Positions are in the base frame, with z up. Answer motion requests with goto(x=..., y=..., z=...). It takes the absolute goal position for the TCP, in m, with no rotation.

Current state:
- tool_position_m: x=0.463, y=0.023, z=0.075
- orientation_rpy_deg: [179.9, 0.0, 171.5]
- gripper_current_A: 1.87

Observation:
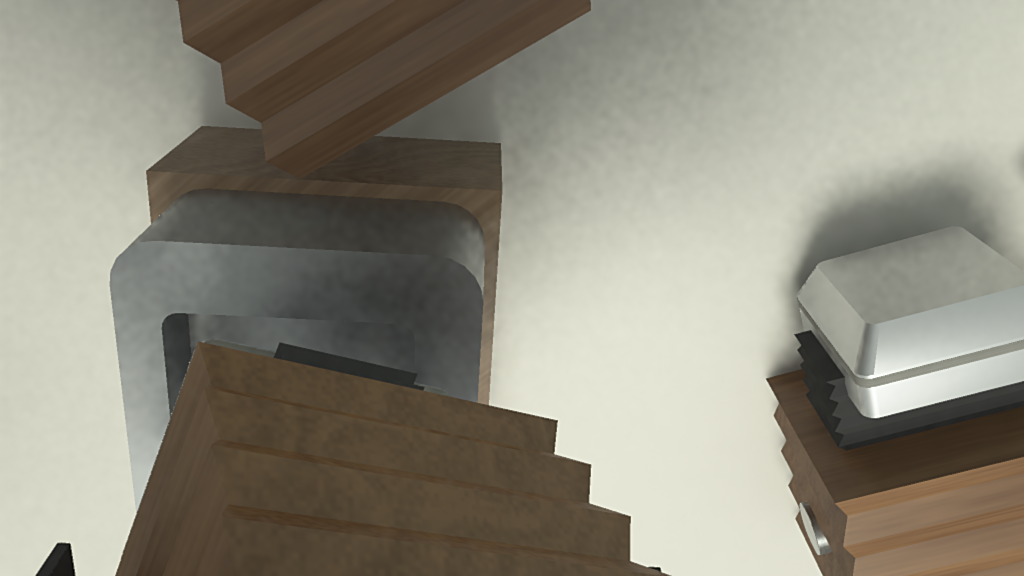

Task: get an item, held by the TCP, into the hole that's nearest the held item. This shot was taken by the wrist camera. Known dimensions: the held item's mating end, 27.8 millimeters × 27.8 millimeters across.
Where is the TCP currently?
x=0.463, y=0.023, z=0.075
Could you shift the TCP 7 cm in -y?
goto(x=0.463, y=-0.047, z=0.075)
